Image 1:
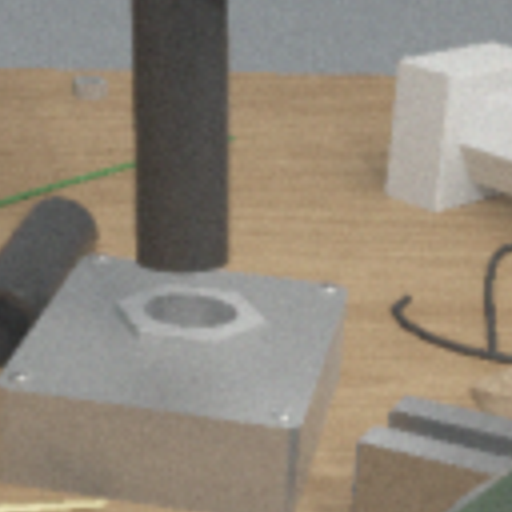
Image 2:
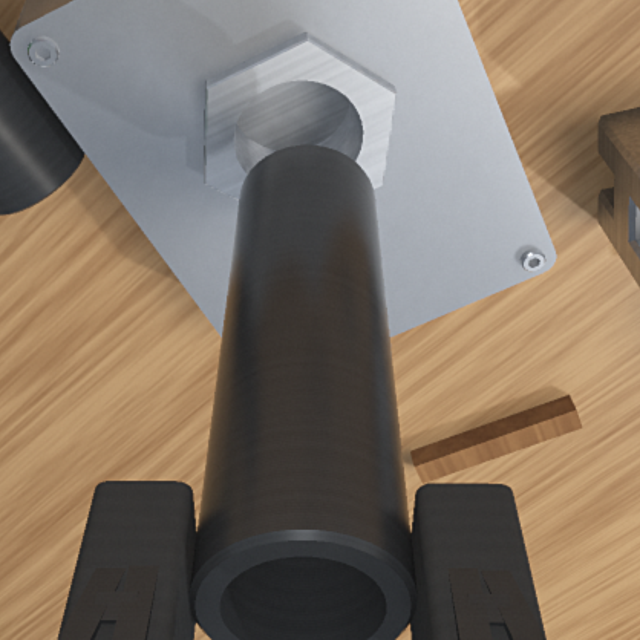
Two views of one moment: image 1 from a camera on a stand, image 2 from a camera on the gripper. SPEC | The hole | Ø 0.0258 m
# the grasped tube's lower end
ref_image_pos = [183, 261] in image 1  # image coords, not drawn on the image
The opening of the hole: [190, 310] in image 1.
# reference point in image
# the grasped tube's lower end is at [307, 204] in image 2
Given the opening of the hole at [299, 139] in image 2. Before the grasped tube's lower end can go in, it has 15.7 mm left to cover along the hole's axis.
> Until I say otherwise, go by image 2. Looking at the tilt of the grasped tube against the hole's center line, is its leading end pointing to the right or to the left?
Right
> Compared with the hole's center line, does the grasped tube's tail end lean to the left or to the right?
Left
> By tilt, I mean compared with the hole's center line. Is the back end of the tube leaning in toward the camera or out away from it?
toward
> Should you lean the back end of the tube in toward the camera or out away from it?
away
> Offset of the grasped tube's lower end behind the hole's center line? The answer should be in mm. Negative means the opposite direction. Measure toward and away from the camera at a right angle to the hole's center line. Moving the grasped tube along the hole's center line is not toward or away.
+5.0
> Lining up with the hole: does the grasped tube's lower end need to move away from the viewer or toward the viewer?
Toward
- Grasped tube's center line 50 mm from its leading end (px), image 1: [180, 76]
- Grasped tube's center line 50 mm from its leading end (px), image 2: [305, 393]
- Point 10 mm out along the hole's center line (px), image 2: [304, 165]
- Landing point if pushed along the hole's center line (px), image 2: [298, 161]
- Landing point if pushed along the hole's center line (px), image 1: [179, 315]
